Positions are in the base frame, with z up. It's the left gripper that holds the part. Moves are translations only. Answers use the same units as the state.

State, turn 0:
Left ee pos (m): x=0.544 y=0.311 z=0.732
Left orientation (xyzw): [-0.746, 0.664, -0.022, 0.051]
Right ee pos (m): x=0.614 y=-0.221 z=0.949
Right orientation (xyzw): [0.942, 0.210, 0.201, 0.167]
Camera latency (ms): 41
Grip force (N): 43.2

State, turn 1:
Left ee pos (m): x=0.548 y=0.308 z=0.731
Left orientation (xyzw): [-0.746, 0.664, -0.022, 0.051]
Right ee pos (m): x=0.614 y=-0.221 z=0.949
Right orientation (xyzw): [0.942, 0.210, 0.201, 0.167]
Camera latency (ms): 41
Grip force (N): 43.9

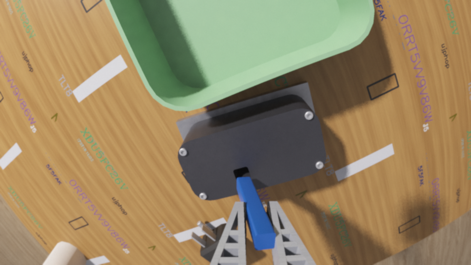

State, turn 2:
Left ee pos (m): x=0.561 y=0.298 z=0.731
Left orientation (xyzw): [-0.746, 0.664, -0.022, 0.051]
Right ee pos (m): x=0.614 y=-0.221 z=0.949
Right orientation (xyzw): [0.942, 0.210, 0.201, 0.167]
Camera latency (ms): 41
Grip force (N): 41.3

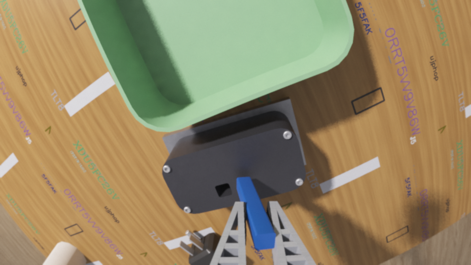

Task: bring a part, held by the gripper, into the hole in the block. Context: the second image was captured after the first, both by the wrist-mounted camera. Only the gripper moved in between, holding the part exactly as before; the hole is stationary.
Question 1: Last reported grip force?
41.3 N
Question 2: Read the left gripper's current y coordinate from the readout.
0.298
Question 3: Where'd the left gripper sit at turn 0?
x=0.544 y=0.311 z=0.732
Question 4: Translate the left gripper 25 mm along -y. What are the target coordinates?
x=0.561 y=0.273 z=0.731
